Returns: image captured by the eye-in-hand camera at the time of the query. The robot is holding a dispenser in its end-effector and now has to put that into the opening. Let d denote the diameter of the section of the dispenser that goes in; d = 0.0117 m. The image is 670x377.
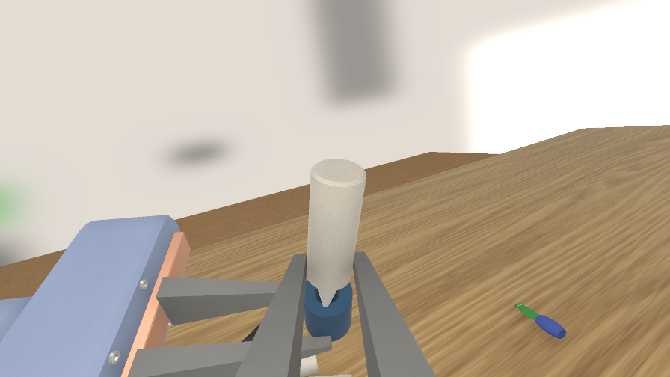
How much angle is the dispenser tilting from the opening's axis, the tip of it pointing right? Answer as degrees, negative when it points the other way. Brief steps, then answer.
Tip at (325, 305)
50 mm back along its center line: (335, 207)
If it were straight, that would be at (320, 218)
The difference has a component of 15.4 px right
At about 3.08 px/mm, that's 15.4 / 3.08 = 5.0 mm
Its tail end leans asin(5.0 / 50) = 6° that way, so its tip points left
Final answer: -6
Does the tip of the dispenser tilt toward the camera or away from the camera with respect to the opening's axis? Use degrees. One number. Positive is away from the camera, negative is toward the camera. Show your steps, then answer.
If it were straight, the dispenser would be seen about 31° from end-on
It's seen about 38° from end-on
Its tail end leans 38 - 31 = 7° away from the camera, so its tip points toward the camera
Final answer: -7
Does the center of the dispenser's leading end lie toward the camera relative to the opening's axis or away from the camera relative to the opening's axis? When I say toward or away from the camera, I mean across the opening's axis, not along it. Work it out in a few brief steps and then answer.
Tip at (325, 305), opening at (327, 292)
Gap along the axis ≈ 11.8 mm
Pushed straight in, it lands at (326, 319)
Its miss has a component of 27.2 px toward the camera
Scale that way ≈ 2.0 px/mm
Offset = 27.2 / 2.0 = 13.6 mm
Final answer: toward
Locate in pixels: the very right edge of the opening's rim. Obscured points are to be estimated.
(339, 291)
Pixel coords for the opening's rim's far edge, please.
(326, 281)
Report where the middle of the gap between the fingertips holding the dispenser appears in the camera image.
(329, 257)
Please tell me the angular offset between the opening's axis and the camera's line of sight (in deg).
33 deg
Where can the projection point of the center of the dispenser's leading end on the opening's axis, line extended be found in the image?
(326, 277)
